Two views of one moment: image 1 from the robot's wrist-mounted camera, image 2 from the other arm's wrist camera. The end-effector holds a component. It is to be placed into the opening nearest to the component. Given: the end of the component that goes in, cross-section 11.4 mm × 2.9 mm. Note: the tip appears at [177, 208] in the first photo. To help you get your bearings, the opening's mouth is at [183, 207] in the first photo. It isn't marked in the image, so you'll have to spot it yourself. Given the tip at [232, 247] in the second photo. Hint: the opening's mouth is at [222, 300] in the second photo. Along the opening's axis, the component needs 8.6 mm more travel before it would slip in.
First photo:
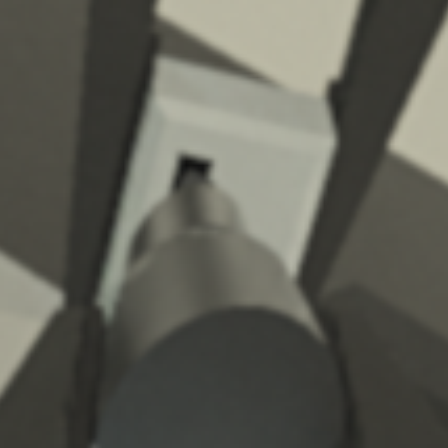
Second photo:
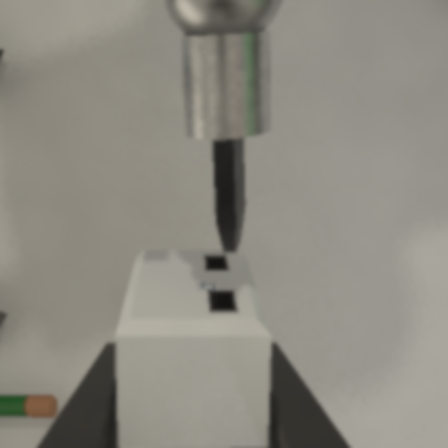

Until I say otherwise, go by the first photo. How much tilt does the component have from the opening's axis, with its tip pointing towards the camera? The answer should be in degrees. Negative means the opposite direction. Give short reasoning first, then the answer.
Tip at [177, 208]
50 mm back along its center line: [209, 395]
If it were straight, that would be at [171, 413]
The difference has a component of 18.2 px closer to the camera
At about 10.93 px/mm, that's 18.2 / 10.93 = 1.7 mm
Its rear end leans asin(1.7 / 50) = 2° that way, so its tip points farther from the camera
So: -2
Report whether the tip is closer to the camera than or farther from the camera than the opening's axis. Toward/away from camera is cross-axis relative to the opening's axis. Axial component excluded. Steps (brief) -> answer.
The first photo: tip at [177, 208], opening at [183, 207]
The second photo: tip at [232, 247], opening at [222, 300]
Let g be the gap along the axis, d the offset away from the first photo's camera, and s the offset to the right in the first photo
s ≈ -0.6 mm
In the first photo it looks 0.2 mm out along the axis: 0.34 g + 0.94 d = 0.2
In the second photo it looks 7.7 mm out along the axis: 0.97 g + 0.25 d - 0.07 s = 7.7
Solving: g = 8.6 mm, d = -2.9 mm
So: Closer
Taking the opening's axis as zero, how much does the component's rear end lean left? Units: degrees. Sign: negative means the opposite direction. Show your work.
Tip at [177, 208]
50 mm back along its center line: [209, 395]
If it were straight, that would be at [171, 413]
The difference has a component of 37.6 px right
At about 12.17 px/mm, that's 37.6 / 12.17 = 3.1 mm
Its rear end leans asin(3.1 / 50) = 4° that way, so its tip points left
So: -4
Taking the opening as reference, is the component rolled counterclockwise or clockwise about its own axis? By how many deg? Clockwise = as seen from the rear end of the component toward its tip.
Clockwise, 10°
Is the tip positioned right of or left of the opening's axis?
Left
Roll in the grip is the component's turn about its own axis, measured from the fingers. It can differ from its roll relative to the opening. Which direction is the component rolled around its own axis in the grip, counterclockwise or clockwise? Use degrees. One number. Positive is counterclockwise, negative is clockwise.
-24
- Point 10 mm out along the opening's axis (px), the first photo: [182, 237]
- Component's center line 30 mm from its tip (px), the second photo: [224, 22]
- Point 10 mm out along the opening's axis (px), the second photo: [223, 234]
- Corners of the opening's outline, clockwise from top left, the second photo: [208, 290], [232, 290], [236, 312], [210, 312]
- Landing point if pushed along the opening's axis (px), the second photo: [231, 305]
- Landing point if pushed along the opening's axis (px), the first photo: [178, 183]
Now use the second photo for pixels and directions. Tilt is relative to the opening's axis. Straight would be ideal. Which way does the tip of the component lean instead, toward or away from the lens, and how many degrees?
Away from the lens, 3°
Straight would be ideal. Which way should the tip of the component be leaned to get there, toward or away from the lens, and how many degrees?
Toward the lens, 3°
